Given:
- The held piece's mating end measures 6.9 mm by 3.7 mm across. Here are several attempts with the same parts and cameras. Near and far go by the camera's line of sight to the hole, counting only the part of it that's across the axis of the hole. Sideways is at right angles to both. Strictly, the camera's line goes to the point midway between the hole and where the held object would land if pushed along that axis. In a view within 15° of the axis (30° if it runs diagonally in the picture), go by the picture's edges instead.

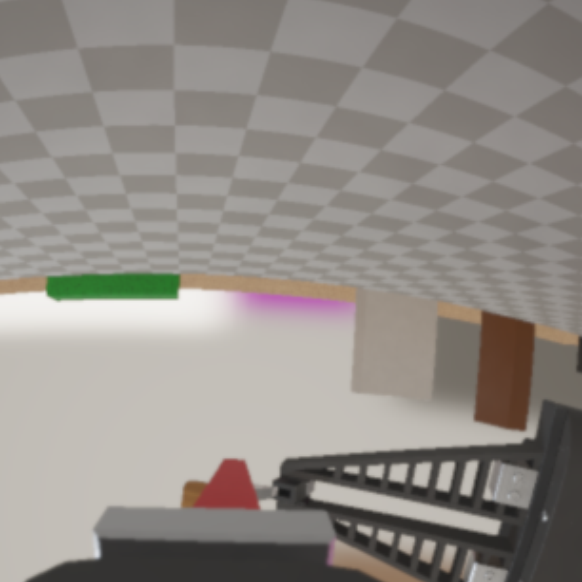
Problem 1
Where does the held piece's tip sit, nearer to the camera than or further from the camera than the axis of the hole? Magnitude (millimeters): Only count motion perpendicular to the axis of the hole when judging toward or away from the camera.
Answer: further, 0.9 mm
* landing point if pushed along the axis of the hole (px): (276, 485)

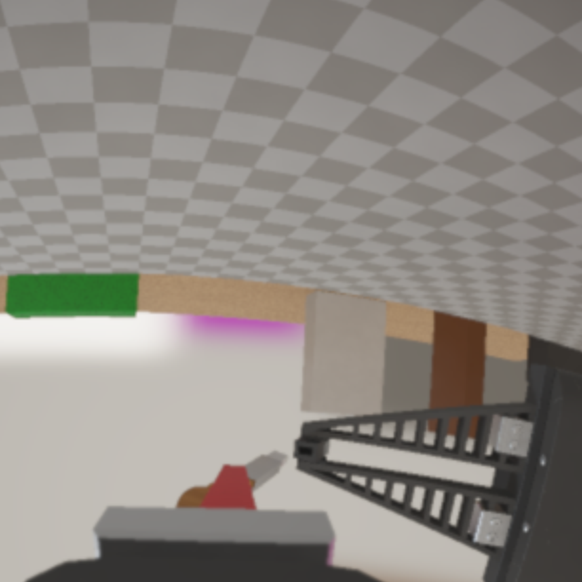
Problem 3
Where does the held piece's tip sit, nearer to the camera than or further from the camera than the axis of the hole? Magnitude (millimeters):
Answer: further, 1.1 mm
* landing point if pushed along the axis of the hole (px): (300, 446)

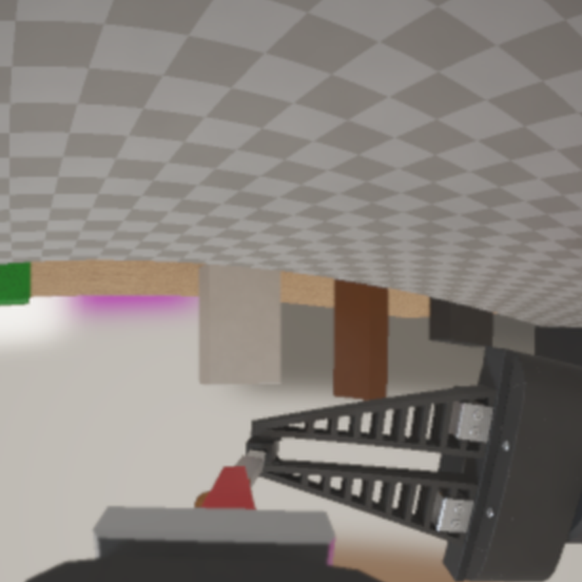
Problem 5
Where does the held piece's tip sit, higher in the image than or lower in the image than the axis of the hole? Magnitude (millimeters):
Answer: 0.0 mm
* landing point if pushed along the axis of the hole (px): (258, 453)

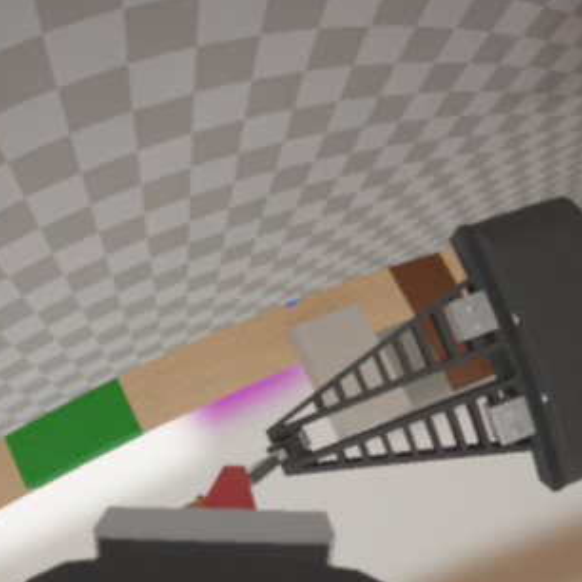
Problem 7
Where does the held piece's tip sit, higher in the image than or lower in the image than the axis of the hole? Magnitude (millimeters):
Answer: lower, 0.1 mm
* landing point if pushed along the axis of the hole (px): (281, 453)

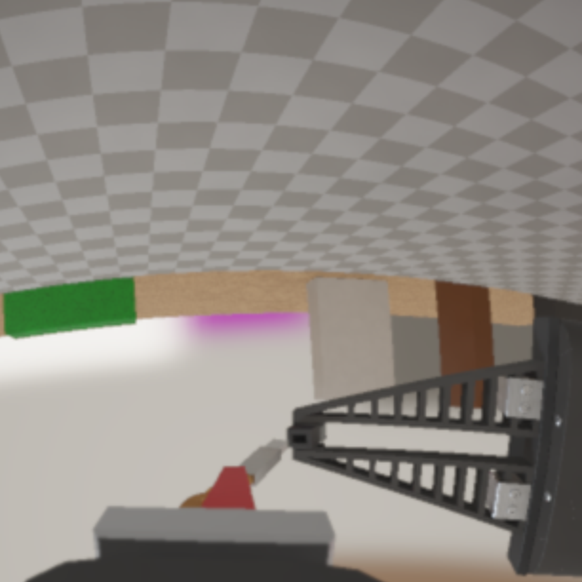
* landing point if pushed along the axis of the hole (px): (289, 437)

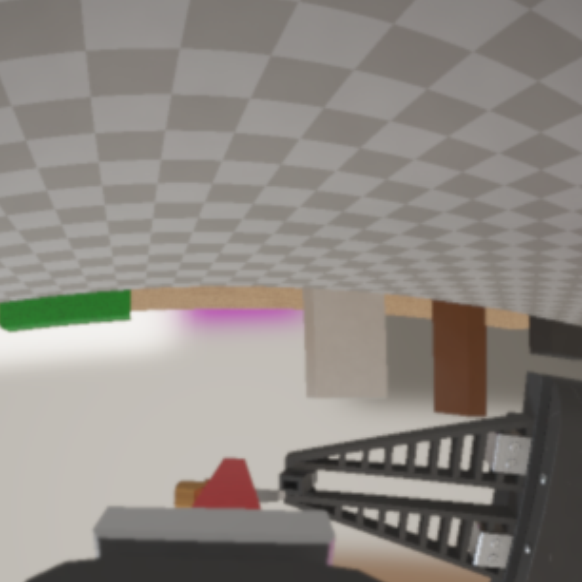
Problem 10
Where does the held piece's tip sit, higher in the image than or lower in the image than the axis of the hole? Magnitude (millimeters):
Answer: lower, 0.9 mm
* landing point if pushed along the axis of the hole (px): (287, 486)

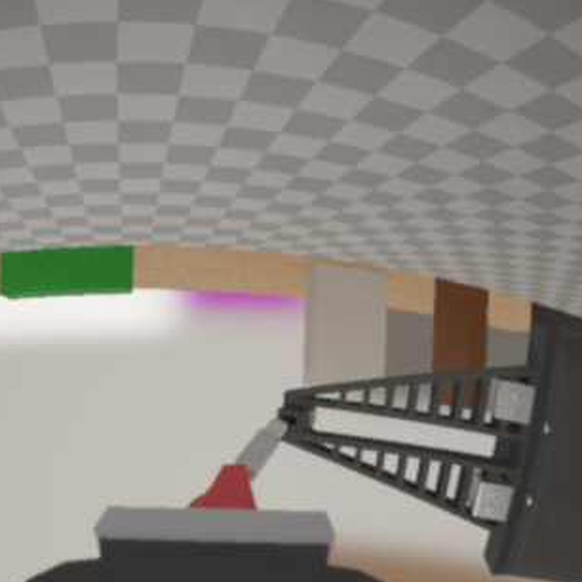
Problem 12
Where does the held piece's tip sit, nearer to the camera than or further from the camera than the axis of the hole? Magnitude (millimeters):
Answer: nearer, 1.5 mm
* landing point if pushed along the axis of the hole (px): (290, 417)

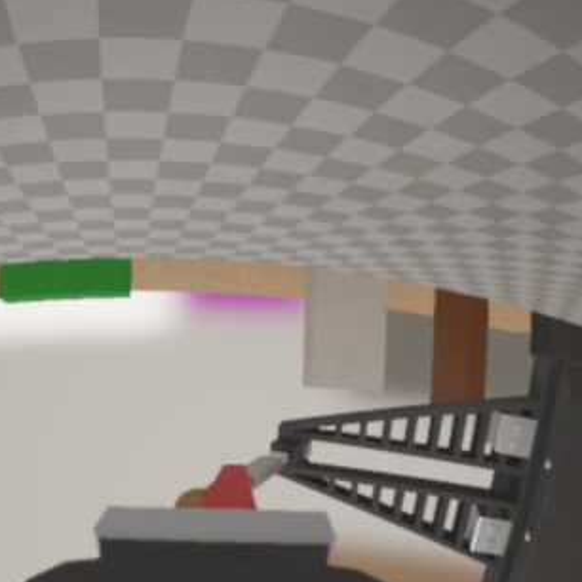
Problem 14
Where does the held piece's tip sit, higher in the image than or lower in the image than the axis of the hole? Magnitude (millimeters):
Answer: 0.0 mm
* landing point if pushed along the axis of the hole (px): (282, 454)
